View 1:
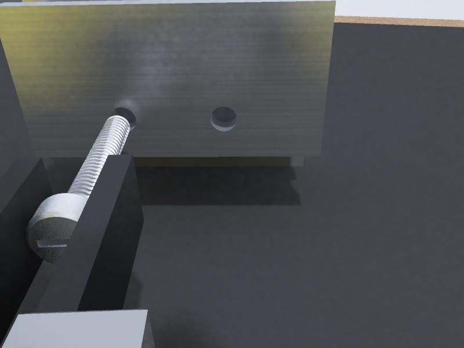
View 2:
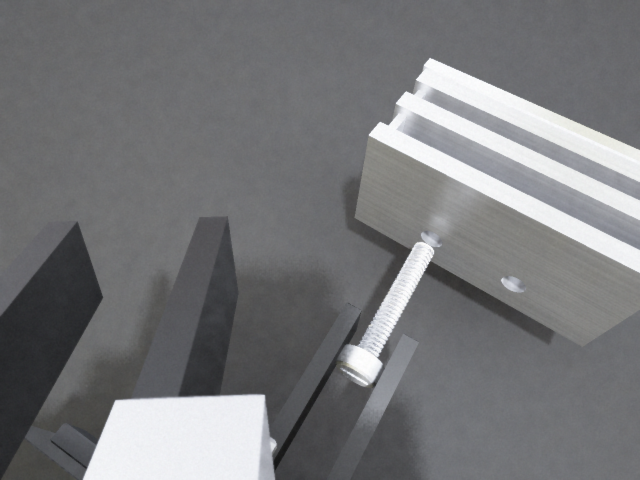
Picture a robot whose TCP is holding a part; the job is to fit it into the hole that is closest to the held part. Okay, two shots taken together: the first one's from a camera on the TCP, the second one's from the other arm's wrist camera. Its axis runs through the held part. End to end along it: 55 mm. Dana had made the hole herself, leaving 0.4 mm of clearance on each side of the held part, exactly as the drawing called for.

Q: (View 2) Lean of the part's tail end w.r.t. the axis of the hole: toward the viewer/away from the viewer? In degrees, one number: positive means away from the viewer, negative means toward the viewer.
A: 1
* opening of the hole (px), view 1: (123, 119)
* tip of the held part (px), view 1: (118, 126)
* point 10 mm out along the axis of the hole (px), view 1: (114, 132)
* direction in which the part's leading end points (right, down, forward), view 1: [-0.03, -0.53, 0.85]
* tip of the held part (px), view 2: (424, 248)
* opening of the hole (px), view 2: (431, 239)
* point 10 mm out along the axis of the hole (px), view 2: (419, 257)
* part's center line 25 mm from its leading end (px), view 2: (395, 301)
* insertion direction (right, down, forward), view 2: [0.56, -0.70, 0.45]
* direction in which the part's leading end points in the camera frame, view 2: [0.51, -0.74, 0.44]
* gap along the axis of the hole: 5.4 mm
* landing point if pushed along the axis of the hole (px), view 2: (431, 238)
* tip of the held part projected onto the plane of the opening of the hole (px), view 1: (122, 119)
